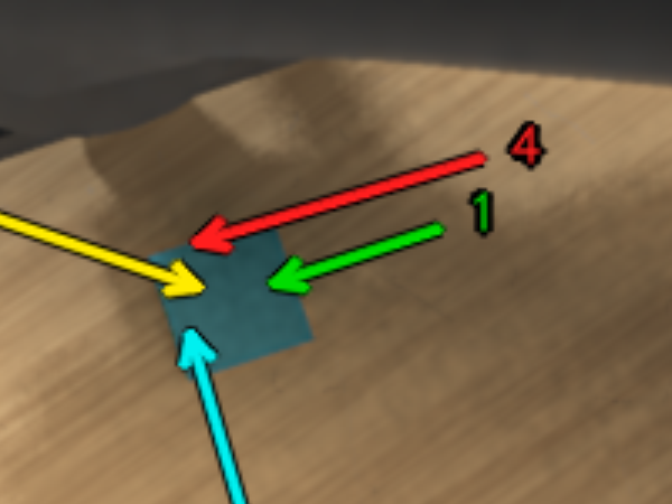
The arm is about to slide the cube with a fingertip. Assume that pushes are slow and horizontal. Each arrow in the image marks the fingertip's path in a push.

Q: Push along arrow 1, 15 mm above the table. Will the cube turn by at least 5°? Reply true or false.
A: false
